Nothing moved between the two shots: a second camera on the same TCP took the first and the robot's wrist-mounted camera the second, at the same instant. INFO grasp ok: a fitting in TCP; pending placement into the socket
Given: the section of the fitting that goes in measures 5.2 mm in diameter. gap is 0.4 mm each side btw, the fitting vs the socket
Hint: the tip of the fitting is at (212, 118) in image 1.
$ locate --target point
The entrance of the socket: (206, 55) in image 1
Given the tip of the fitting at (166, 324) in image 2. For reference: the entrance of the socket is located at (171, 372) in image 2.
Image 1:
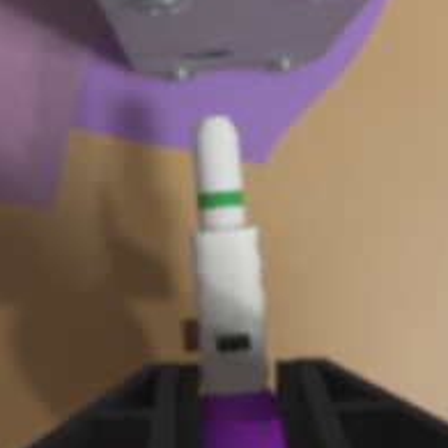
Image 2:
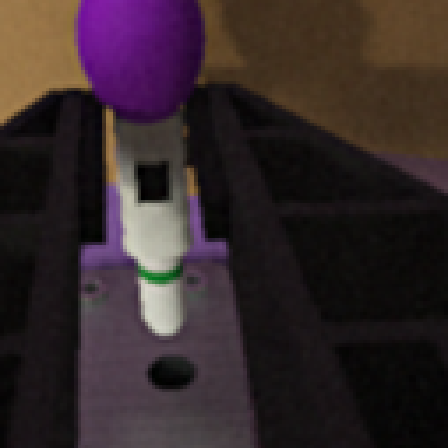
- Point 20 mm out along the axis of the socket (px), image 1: (221, 230)
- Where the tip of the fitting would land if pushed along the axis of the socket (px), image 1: (206, 55)
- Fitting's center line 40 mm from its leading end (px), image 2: (140, 31)
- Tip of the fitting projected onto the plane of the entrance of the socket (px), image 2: (170, 371)
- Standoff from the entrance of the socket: 0.73 cm
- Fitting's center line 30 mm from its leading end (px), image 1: (236, 382)
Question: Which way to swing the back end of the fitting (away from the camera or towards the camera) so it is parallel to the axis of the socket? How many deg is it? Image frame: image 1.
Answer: 0°
